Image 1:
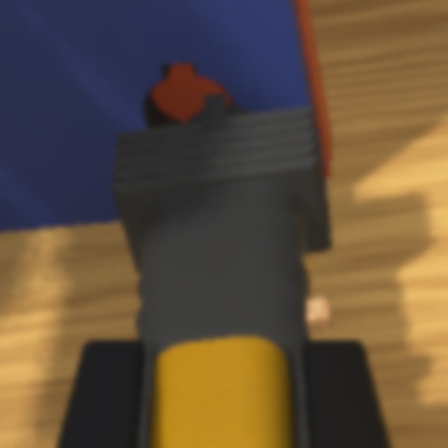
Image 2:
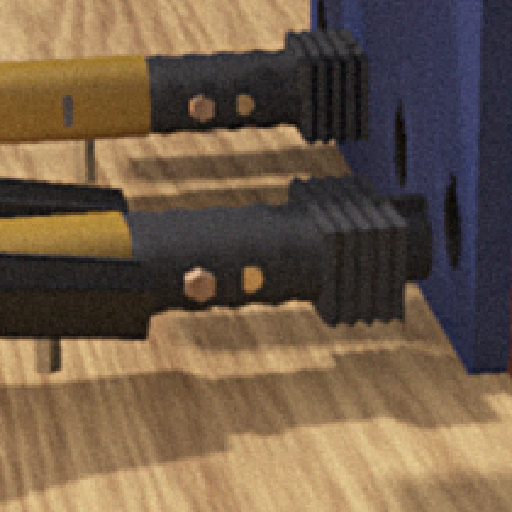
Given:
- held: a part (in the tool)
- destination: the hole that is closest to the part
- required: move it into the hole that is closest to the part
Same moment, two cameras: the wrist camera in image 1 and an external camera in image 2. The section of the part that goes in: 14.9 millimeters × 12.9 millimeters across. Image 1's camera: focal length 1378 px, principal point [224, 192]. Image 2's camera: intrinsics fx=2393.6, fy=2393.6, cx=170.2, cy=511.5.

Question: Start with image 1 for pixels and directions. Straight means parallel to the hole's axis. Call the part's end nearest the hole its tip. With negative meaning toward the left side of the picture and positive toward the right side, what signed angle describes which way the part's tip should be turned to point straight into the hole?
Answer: +4°
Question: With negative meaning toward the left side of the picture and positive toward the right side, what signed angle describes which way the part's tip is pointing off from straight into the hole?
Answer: -4°
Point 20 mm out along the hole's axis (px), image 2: [336, 234]
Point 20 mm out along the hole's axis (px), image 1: [176, 197]
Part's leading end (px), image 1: [223, 136]
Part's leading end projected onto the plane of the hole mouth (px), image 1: [227, 111]
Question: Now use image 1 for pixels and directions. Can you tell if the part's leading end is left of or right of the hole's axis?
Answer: Right
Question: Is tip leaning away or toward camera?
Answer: away
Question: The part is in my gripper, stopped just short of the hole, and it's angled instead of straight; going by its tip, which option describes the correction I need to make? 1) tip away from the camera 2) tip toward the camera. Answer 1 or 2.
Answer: 2
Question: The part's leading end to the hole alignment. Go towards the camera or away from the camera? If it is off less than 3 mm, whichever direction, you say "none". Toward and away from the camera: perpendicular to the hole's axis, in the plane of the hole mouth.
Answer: none
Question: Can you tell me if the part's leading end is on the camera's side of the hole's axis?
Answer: Yes
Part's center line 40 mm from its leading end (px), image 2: [190, 259]
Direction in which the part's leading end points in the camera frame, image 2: [0.98, -0.09, 0.16]
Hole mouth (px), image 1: [189, 113]
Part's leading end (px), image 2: [423, 243]
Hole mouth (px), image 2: [452, 227]
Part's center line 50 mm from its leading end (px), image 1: [223, 377]
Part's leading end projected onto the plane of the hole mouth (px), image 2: [459, 240]
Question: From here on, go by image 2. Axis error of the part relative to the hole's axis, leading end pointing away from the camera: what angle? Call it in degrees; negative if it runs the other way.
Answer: 5
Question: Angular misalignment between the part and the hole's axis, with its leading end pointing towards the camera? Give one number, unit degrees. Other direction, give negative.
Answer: -5
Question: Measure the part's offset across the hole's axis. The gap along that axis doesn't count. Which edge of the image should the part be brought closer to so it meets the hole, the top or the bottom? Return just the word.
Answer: top
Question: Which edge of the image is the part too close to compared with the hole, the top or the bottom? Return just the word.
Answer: bottom
